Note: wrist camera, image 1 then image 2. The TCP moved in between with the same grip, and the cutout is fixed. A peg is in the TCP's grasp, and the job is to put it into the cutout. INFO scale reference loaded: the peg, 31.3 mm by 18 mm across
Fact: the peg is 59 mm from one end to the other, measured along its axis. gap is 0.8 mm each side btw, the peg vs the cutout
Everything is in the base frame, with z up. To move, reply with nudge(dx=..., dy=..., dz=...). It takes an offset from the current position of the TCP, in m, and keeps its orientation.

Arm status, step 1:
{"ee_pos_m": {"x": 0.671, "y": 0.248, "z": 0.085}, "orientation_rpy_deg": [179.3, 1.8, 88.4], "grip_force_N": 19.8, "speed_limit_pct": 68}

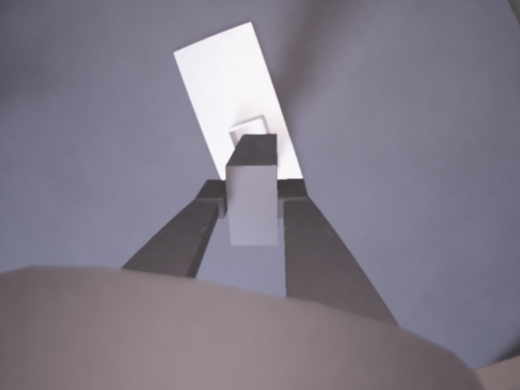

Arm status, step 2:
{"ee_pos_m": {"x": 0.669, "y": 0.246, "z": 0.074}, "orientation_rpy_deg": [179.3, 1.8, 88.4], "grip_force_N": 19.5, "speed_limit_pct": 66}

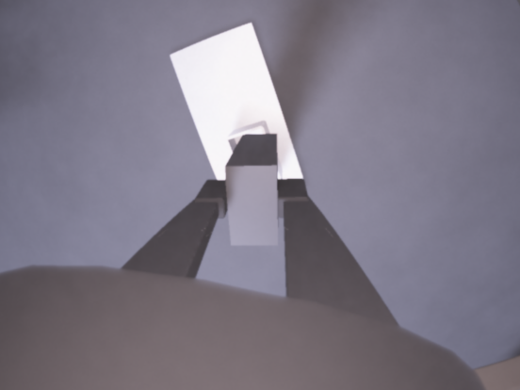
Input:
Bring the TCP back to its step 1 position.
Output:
nudge(dx=0.002, dy=0.002, dz=0.011)
